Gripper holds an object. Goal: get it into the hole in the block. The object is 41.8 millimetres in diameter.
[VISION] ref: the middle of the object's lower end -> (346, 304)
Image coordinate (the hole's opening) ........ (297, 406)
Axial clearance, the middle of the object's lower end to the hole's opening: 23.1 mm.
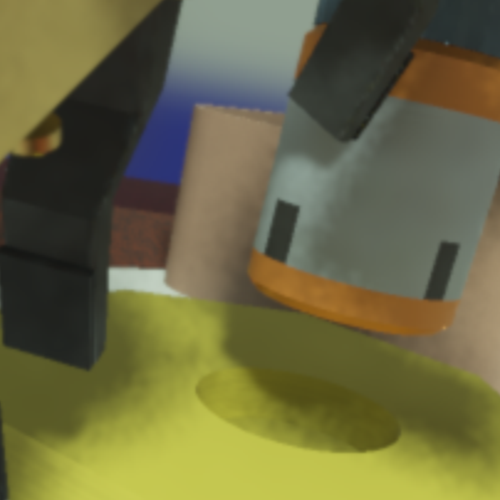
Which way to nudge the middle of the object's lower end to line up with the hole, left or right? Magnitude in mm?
left, 4.7 mm

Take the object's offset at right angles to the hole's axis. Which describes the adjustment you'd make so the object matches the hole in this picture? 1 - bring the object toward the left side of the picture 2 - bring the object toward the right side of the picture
1

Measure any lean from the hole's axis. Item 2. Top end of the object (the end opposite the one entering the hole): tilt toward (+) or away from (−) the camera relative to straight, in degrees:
-3°

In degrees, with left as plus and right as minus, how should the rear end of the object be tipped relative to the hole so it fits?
+2°

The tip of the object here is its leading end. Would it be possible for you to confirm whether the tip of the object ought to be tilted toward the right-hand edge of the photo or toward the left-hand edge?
It ought to be tilted toward the right-hand edge.

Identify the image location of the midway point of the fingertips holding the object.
(387, 119)

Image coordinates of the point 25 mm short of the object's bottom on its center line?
(380, 181)

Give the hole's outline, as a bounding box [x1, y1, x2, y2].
[196, 367, 400, 453]

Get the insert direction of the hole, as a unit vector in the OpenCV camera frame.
[-0.18, 0.92, 0.34]

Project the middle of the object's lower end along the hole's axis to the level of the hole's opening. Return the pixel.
(320, 409)
